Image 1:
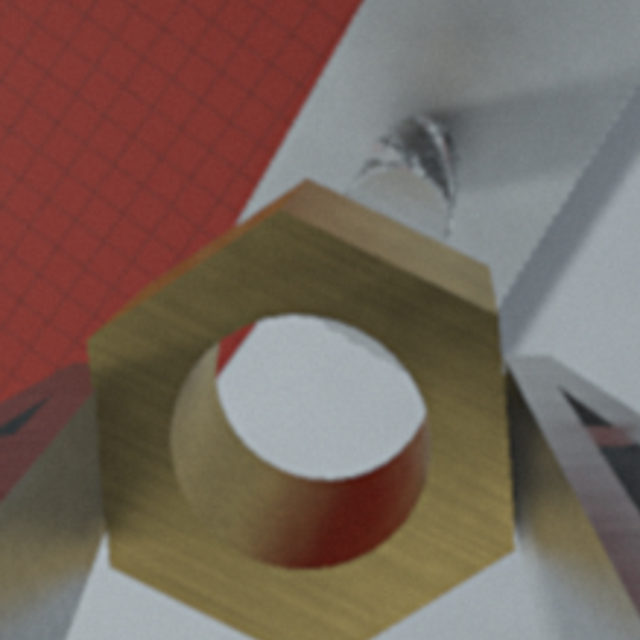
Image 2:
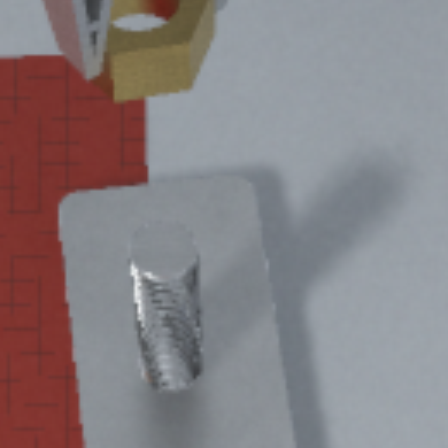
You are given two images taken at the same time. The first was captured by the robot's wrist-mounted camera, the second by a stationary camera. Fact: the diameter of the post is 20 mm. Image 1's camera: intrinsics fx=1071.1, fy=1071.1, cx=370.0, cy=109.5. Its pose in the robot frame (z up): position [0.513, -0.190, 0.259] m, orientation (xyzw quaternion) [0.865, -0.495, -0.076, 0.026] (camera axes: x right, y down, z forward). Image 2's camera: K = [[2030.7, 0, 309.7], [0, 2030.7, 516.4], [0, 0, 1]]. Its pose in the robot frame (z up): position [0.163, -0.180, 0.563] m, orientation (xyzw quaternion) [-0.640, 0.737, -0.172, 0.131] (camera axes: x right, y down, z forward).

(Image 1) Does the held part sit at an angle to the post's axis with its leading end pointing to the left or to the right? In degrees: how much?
2 deg left
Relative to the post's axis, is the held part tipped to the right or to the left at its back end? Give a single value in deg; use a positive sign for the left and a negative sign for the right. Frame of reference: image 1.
-2
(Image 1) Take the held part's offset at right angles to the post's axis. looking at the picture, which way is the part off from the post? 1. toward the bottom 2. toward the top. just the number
2
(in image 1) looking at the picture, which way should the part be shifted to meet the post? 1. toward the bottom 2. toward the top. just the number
1
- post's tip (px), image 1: [393, 222]
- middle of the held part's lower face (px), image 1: [323, 373]
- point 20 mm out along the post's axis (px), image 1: [382, 251]
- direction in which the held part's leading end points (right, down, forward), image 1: [0.06, -0.08, 0.99]
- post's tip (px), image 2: [163, 248]
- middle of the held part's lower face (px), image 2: [140, 46]
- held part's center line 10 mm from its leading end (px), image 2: [138, 17]
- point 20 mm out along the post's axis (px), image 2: [160, 208]
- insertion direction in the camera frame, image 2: [-0.03, 0.42, 0.91]
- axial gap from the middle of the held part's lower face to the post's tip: 84 mm
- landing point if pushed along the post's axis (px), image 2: [154, 235]
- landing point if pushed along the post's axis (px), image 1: [397, 194]
